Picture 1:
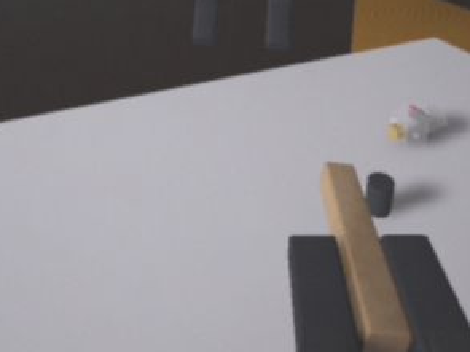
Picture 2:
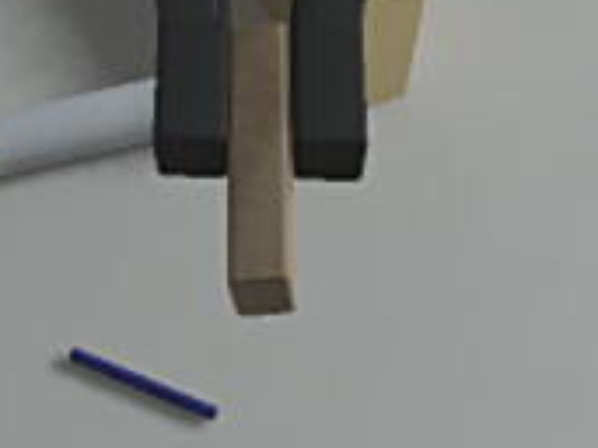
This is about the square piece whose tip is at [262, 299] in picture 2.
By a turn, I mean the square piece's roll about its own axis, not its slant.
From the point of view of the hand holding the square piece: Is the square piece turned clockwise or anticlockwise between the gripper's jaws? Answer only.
Clockwise
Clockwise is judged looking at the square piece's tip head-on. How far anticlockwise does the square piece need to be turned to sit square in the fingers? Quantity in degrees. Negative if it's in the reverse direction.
-10
